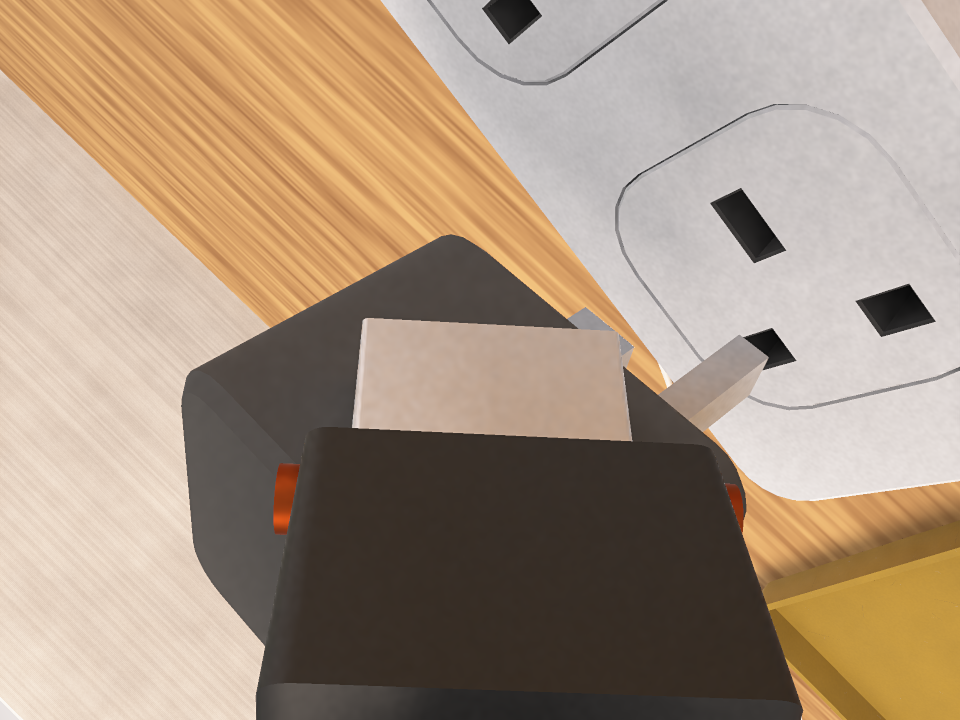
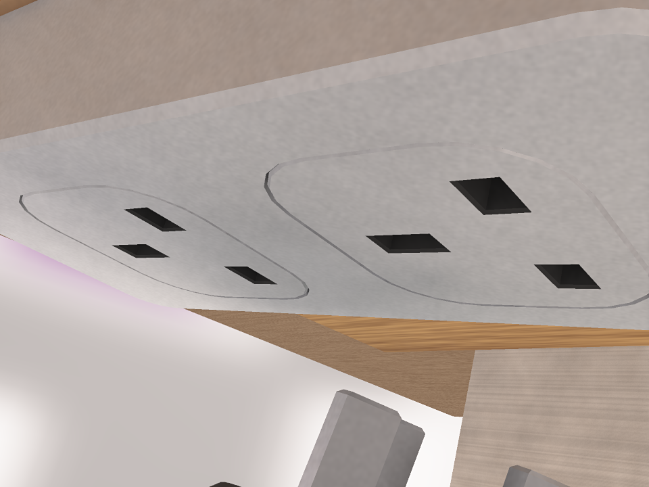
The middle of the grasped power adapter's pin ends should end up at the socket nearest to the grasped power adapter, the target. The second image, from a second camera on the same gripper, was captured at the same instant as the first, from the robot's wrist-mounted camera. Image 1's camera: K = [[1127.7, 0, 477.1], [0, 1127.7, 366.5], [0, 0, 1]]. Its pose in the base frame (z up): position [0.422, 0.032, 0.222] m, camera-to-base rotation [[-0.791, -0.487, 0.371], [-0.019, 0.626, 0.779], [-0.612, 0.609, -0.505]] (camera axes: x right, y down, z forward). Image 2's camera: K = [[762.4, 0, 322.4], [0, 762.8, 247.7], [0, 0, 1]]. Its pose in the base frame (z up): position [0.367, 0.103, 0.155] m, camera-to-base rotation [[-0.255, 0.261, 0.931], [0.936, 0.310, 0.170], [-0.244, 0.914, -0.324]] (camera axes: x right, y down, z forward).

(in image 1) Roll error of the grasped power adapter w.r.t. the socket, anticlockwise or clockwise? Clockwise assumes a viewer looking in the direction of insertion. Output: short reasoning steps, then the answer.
Across its leading end, its midline runs from [584, 316] to [729, 436]
Matched to the socket, that would run from [607, 289] to [700, 457]
So it's rolled about 33° anticlockwise
Answer: anticlockwise
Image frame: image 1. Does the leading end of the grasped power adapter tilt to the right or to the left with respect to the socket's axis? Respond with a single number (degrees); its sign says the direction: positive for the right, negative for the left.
+10
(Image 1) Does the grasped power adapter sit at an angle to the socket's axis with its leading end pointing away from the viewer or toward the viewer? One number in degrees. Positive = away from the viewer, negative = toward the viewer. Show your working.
Leading end at [654, 374]
10 mm back along its center line: [599, 414]
If it were straight, that would be at [607, 428]
The difference has a component of 3.2 px toward the viewer
At about 4.75 px/mm, that's 3.2 / 4.75 = 0.7 mm
Its rear end leans asin(0.7 / 10) = 4° that way, so its leading end points away from the viewer
Answer: +4
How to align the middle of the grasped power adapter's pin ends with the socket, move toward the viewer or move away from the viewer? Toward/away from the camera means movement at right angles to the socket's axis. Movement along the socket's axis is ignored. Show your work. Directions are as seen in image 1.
Image 1: leading end at [654, 374], socket at [782, 273]
Image 2: leading end at [424, 427], socket at [459, 242]
Let g be the gap along the axis, d the offset away from image 1's camera, and s the offset to the right in image 1
s ≈ -3.8 mm
In image 1 it looks 18.2 mm out along the axis: 0.72 g + 0.69 d + 0.01 s = 18.2
In image 2 it looks 0.3 mm across the axis (right is positive): 0.8 d + 0.6 s = 0.3
Solving: g = 22.2 mm, d = 3.2 mm
Answer: toward
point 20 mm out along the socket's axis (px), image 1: [700, 371]
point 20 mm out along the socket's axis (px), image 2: [426, 402]
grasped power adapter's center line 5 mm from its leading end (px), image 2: [409, 468]
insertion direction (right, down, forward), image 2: [0.24, -0.91, 0.32]
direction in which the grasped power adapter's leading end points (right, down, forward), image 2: [0.38, -0.90, 0.20]
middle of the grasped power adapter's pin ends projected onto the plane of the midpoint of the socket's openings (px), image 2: [459, 257]
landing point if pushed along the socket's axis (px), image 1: [746, 268]
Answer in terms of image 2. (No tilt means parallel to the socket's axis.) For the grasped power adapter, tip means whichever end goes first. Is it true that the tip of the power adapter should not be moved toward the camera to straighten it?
Yes
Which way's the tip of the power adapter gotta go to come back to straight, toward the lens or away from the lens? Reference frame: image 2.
Away
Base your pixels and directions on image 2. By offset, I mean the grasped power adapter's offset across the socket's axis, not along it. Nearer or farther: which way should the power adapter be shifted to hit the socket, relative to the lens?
Nearer
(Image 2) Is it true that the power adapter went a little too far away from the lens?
Yes
